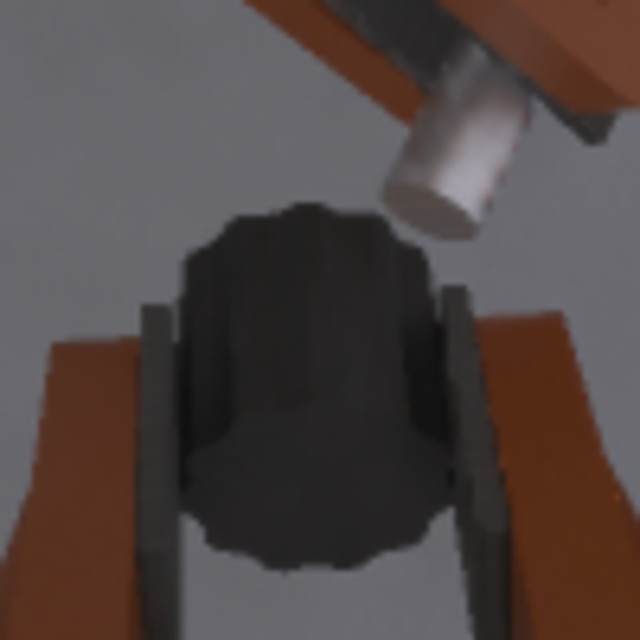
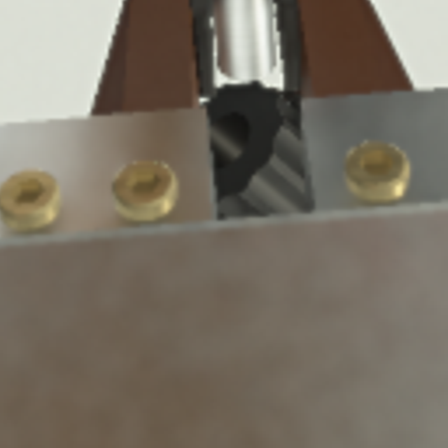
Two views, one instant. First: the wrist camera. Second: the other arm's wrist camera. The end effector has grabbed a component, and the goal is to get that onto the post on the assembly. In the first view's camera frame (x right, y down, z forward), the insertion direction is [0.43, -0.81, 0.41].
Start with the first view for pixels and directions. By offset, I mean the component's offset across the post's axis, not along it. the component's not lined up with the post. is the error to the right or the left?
to the left
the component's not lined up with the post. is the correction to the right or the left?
to the right
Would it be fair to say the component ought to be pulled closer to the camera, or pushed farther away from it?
pulled
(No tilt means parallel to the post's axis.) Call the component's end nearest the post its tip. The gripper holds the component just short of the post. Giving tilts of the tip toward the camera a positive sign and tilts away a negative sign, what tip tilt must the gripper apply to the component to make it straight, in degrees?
+25°
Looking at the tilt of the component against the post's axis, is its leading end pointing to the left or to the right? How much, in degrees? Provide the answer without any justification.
left, 22°
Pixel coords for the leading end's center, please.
[304, 292]
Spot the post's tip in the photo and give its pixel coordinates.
[428, 212]
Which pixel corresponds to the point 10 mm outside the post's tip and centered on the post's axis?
[357, 361]
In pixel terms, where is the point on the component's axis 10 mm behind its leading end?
[314, 431]
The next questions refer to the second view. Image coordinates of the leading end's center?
[224, 140]
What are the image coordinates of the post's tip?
[246, 61]
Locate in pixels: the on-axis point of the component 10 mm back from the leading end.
[280, 187]
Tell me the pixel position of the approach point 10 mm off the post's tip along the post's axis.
[252, 133]
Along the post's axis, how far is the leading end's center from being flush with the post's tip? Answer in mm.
7.5 mm
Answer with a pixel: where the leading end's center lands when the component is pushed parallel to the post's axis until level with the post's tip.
[219, 85]
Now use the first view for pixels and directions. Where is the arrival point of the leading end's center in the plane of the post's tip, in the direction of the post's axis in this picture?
[358, 183]
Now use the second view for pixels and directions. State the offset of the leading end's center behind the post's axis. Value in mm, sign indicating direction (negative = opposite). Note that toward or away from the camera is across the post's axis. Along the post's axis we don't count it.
-3.2
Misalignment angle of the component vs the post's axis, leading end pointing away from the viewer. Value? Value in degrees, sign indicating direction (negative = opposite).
-6
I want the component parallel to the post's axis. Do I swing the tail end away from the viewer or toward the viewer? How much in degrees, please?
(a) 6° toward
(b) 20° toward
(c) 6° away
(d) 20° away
a
